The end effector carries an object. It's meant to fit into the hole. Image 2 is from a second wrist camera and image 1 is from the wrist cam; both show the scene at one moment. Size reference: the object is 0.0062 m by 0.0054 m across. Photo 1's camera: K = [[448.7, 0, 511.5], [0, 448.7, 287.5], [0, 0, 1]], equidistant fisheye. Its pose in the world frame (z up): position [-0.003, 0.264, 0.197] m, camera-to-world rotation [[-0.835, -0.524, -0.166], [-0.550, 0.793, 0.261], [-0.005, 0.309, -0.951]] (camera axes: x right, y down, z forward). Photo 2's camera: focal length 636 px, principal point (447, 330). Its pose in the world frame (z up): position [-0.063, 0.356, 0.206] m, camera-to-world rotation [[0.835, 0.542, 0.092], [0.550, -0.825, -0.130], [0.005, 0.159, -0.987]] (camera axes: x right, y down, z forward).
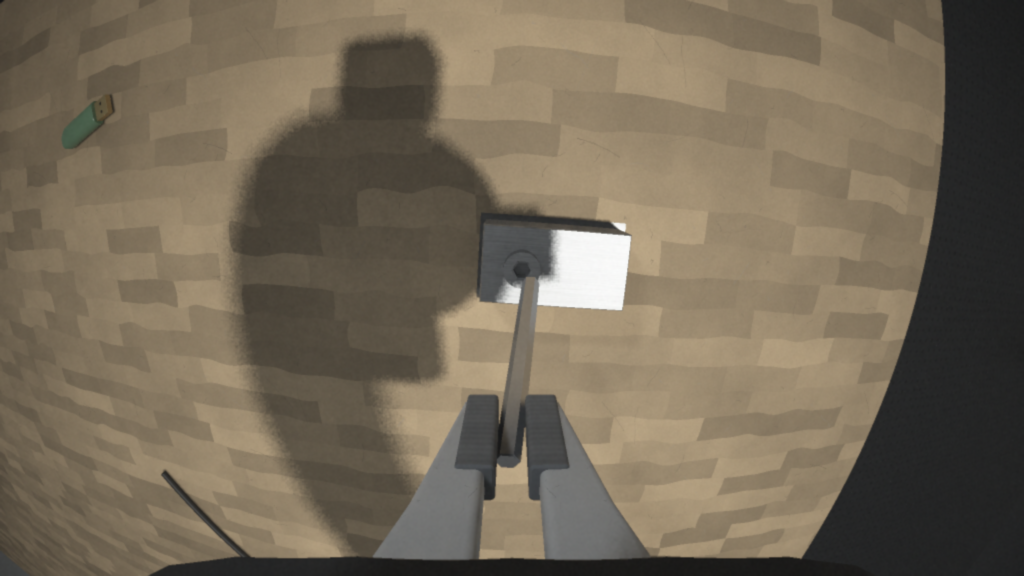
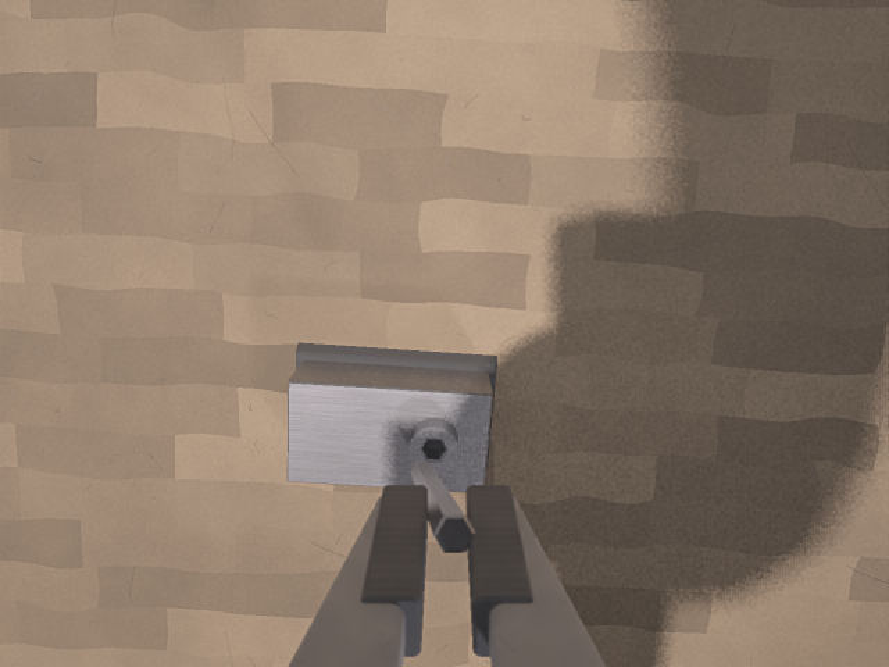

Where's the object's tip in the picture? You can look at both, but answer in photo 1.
(530, 282)
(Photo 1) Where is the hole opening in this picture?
(522, 270)
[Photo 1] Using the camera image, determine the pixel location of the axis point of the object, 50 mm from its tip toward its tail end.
(517, 384)
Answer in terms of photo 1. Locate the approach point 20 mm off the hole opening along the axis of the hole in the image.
(523, 282)
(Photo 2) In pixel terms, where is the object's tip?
(421, 472)
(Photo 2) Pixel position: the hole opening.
(433, 450)
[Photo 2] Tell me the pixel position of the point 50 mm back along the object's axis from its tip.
(439, 504)
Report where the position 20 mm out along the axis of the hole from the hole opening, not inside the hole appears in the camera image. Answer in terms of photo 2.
(432, 482)
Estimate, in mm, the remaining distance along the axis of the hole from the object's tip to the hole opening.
16.1 mm
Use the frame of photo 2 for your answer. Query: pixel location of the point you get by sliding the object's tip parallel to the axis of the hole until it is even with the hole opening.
(424, 446)
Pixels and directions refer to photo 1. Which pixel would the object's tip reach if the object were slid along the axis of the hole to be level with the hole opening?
(529, 273)
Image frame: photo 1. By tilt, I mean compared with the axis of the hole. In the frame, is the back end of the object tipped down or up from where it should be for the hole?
down
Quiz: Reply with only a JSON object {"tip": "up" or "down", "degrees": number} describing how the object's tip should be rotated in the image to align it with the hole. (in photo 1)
{"tip": "down", "degrees": 19}
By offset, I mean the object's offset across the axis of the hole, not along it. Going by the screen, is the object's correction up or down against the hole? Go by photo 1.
The correction is up on the screen.
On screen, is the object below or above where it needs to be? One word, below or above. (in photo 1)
below
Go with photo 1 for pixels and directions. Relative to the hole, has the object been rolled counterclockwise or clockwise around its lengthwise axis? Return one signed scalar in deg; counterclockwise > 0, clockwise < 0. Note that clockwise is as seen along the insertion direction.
4
